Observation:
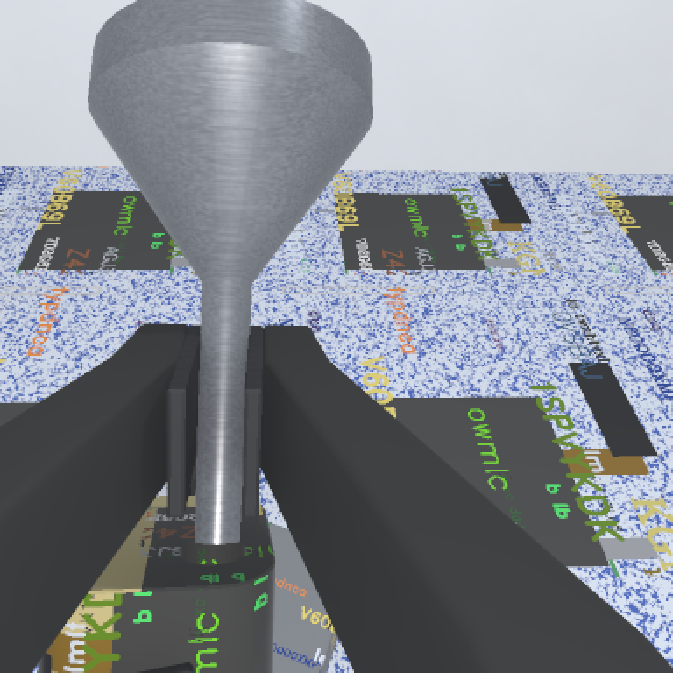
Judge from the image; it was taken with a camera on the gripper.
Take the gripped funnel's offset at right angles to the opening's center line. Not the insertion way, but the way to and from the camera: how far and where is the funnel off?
1.4 mm too close to the camera
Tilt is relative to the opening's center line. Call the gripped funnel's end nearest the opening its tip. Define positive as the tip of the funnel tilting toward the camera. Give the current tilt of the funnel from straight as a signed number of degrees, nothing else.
18
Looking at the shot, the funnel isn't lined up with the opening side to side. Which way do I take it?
Left
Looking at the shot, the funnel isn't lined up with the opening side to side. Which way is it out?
Right
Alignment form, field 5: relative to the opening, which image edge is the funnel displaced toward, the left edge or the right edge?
Right edge
